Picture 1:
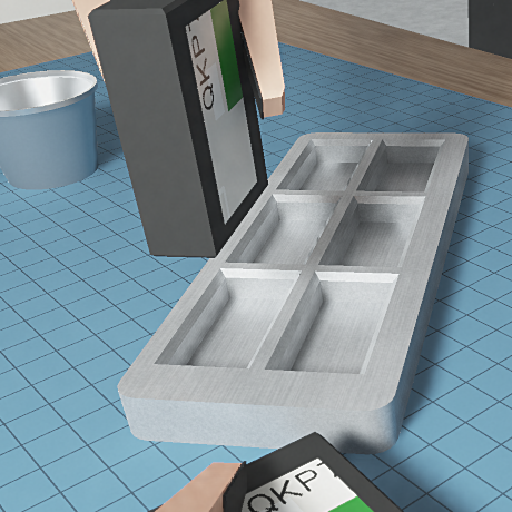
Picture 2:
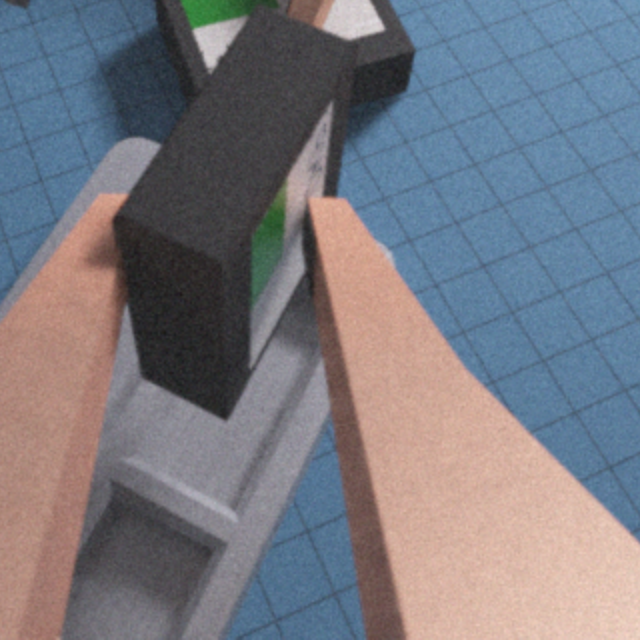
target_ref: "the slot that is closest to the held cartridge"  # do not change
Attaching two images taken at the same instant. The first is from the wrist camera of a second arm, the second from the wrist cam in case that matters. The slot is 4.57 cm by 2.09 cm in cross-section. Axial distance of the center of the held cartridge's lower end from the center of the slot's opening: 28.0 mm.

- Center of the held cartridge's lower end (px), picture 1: x=214, y=220
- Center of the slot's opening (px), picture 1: x=233, y=313
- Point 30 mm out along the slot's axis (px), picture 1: x=212, y=209
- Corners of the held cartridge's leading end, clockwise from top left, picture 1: x=213, y=187, x=264, y=188, x=214, y=258, x=156, y=256
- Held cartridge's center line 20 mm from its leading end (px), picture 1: x=197, y=141
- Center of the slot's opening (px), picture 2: x=241, y=373
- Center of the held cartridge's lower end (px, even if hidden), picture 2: x=241, y=300
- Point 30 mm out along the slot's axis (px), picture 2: x=240, y=305
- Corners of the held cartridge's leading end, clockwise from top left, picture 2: x=256, y=197, x=326, y=229, x=225, y=417, x=149, y=377
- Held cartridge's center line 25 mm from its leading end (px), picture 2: x=241, y=227
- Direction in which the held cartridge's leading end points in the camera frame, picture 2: [0.02, 0.59, 0.80]
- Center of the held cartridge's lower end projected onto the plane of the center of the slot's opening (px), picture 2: x=241, y=364
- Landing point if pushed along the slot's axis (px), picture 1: x=234, y=317

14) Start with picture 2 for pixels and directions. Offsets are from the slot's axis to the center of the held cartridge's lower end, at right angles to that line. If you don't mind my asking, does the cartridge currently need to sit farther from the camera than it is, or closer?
closer

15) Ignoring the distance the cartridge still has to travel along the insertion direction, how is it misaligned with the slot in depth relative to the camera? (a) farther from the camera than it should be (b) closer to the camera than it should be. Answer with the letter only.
a

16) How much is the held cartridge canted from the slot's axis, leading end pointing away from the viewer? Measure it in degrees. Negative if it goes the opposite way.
0

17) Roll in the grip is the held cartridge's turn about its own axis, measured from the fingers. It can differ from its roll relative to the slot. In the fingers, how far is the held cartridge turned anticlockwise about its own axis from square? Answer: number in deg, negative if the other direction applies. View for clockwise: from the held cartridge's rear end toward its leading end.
-27

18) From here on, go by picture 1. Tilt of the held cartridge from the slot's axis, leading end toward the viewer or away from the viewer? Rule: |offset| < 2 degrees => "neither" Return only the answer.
neither

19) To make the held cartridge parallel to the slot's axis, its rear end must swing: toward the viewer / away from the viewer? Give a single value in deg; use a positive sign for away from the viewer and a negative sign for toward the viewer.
0
